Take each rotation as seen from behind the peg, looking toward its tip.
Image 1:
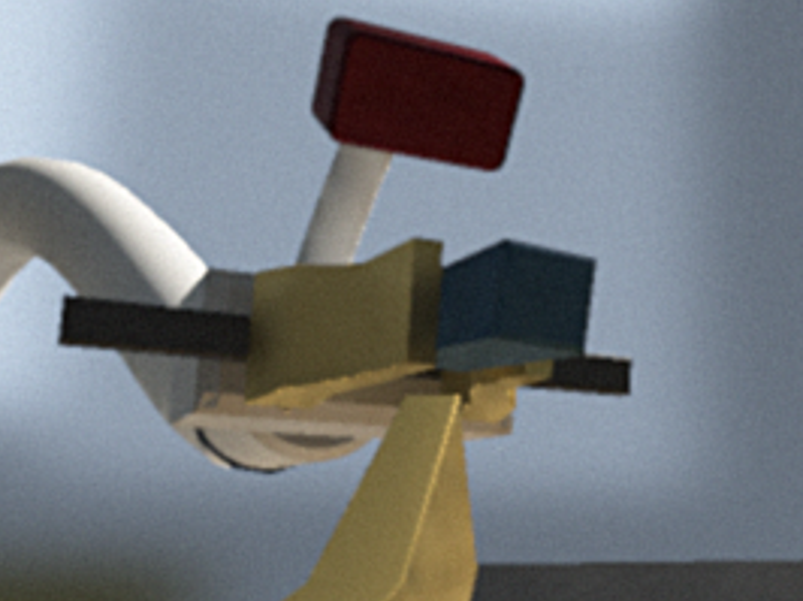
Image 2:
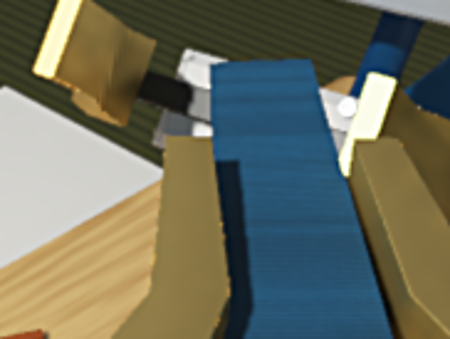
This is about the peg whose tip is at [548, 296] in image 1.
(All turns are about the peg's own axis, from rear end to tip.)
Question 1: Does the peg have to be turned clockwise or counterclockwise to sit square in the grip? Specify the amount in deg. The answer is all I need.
4° clockwise
